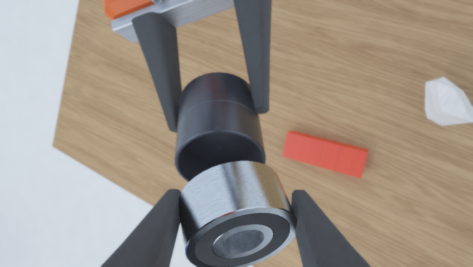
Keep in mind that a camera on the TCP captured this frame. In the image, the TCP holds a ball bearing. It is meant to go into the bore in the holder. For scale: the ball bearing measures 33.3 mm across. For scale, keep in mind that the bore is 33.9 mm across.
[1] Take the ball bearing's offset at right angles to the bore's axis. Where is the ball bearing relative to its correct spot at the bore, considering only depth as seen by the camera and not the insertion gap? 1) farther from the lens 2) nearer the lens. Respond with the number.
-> 2
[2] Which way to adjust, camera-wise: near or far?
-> Far.
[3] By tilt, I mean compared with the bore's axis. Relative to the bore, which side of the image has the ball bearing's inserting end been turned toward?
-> Left
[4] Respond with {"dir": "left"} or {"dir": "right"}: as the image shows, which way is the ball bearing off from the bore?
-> {"dir": "right"}
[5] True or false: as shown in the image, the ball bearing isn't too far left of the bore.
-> True
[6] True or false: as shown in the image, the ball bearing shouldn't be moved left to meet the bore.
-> False
